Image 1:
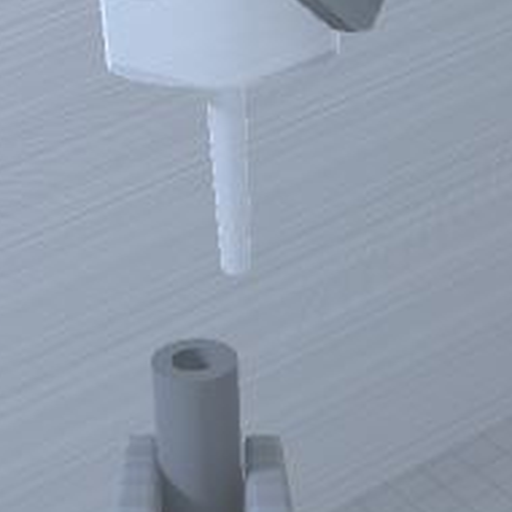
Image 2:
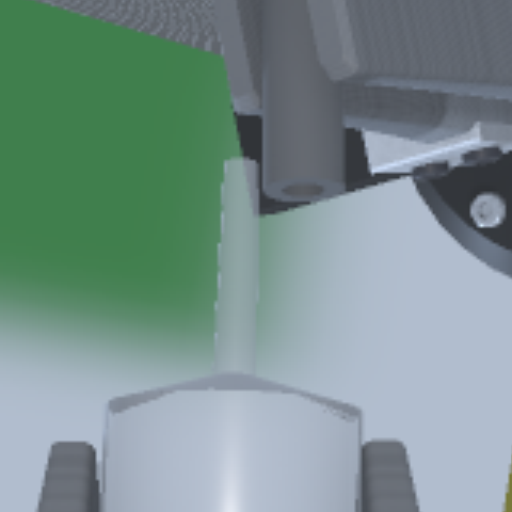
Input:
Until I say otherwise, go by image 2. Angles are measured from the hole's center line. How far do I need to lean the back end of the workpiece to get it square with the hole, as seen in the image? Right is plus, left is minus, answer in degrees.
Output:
2°
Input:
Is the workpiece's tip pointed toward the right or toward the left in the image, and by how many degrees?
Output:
Toward the right, 2°
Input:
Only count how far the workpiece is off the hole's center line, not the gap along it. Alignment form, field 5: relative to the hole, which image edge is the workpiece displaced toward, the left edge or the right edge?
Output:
Left edge
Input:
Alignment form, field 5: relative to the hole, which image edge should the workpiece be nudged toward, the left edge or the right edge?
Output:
Right edge
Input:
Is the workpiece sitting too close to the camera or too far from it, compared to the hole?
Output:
Too close
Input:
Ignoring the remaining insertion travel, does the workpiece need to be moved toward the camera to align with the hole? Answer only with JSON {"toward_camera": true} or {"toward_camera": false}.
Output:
{"toward_camera": false}
